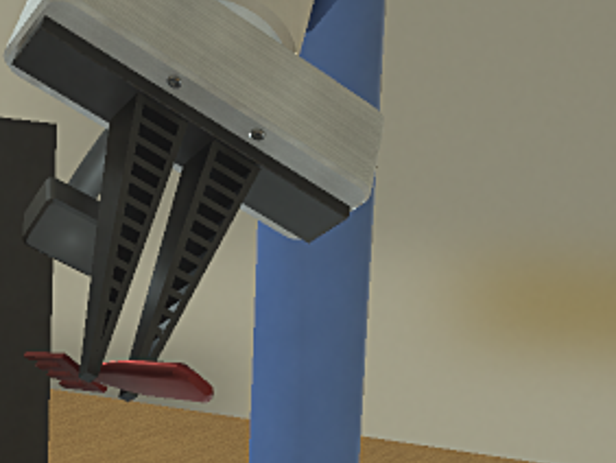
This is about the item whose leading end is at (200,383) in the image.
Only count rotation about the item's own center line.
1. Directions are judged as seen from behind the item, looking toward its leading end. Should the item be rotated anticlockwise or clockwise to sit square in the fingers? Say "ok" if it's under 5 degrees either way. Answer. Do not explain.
Clockwise
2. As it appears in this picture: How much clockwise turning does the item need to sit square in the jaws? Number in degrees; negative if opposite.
-12
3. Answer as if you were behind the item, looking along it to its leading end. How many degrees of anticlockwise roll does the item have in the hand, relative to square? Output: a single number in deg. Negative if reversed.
12
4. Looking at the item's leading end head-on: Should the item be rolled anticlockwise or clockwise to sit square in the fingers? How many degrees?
Anticlockwise, 12 degrees
